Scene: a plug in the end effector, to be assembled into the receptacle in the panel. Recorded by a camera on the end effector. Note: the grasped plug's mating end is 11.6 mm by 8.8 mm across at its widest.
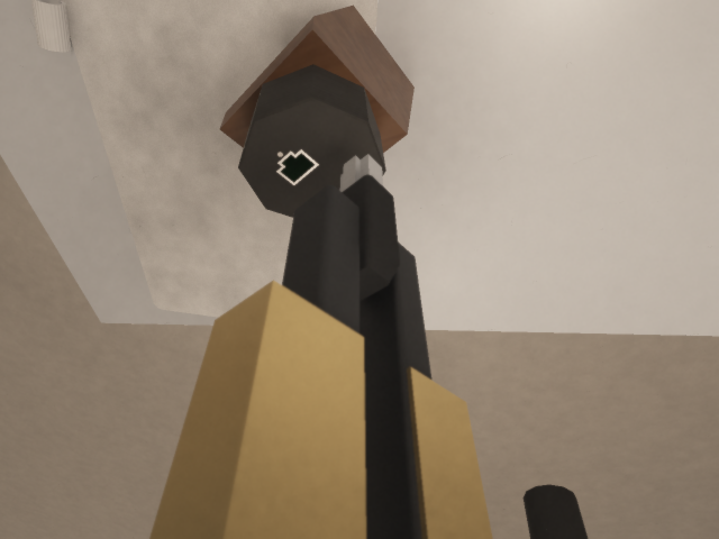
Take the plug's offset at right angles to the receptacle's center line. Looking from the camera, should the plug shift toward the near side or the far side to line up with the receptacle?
Far side

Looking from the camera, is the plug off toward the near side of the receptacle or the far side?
Near side

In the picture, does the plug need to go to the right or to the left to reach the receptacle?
It needs to go to the left.

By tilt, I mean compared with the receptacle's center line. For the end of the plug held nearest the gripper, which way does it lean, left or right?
left

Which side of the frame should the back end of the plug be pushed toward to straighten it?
Right

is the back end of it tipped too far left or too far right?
left
